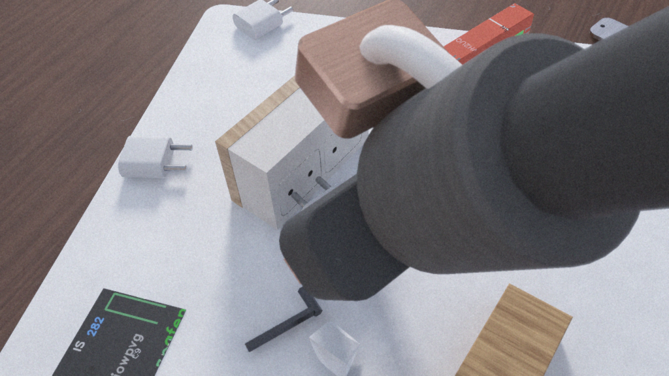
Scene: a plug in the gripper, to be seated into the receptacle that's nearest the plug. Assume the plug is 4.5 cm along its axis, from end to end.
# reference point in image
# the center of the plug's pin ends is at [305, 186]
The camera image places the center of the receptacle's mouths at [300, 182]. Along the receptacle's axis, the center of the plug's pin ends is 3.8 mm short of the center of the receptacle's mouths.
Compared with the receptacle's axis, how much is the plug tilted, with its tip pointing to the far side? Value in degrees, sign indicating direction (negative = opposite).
6
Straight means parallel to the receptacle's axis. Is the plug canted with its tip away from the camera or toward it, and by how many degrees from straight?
Tip away from the camera, 6°
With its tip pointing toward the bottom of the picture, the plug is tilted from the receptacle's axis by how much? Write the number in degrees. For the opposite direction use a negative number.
-10
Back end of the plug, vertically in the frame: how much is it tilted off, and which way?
10°, down
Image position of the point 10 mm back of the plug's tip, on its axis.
[315, 195]
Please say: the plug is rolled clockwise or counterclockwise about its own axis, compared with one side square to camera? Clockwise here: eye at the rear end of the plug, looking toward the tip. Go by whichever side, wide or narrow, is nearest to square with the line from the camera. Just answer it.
clockwise
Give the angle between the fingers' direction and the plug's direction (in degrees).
54
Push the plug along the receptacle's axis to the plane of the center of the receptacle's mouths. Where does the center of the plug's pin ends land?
[301, 183]
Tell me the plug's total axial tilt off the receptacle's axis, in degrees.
12
